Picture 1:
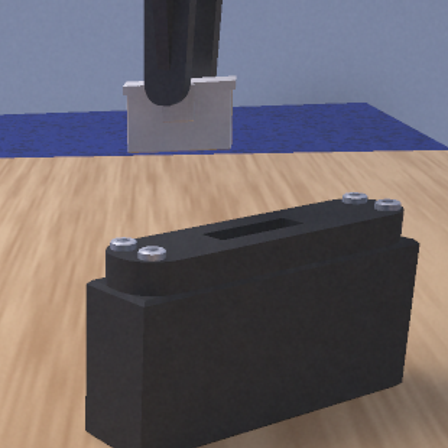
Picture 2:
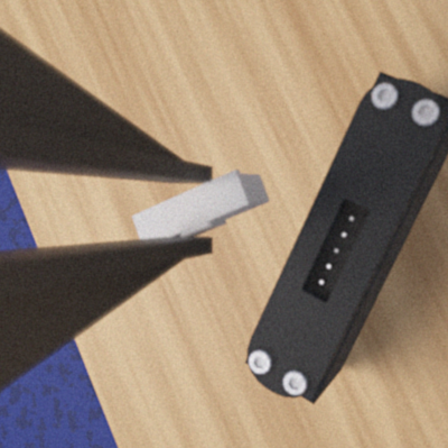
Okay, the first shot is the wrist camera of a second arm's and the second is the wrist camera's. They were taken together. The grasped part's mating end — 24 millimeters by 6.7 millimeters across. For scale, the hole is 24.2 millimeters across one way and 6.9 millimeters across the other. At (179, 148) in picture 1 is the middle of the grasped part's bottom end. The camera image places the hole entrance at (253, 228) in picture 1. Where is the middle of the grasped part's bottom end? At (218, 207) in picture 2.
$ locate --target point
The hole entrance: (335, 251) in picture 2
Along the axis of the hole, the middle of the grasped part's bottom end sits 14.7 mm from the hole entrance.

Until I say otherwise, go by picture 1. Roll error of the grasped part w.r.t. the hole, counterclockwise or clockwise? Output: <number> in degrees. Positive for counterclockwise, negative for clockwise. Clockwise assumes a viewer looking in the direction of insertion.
-43.5

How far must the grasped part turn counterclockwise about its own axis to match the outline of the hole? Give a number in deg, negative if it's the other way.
43.5

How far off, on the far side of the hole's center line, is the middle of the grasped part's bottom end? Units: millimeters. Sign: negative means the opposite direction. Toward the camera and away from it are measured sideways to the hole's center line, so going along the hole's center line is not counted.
19

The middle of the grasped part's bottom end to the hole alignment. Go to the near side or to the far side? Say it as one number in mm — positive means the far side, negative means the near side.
-19

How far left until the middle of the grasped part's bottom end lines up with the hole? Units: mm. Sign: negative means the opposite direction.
-18

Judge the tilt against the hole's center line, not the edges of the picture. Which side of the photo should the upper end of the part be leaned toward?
The right.

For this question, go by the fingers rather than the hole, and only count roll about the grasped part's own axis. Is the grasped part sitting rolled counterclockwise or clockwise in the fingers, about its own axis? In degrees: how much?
counterclockwise, 21.1°
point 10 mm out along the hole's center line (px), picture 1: (256, 184)
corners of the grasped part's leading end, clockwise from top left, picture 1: (130, 147), (231, 143), (231, 149), (127, 153)
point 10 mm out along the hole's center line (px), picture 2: (325, 254)
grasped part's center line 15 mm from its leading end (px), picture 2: (189, 210)
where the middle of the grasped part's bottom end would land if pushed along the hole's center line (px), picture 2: (241, 207)
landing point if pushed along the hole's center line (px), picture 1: (177, 209)
